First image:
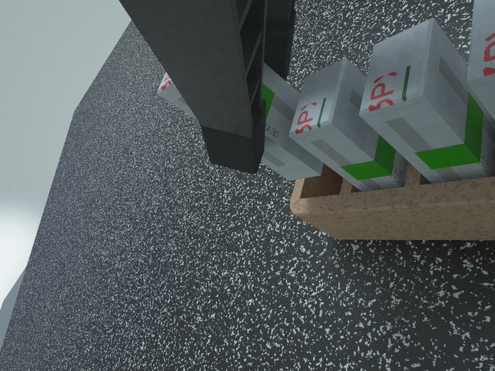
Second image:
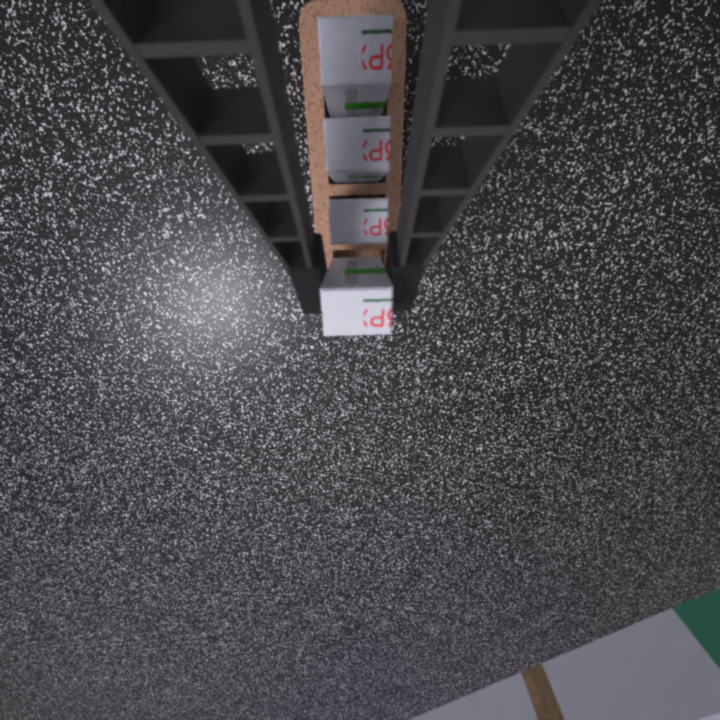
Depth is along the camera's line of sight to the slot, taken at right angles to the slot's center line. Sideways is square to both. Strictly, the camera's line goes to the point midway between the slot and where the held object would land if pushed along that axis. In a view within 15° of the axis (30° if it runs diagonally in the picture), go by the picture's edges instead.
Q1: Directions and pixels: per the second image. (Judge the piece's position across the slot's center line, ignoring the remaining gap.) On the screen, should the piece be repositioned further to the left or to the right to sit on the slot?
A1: It should be repositioned further to the right.
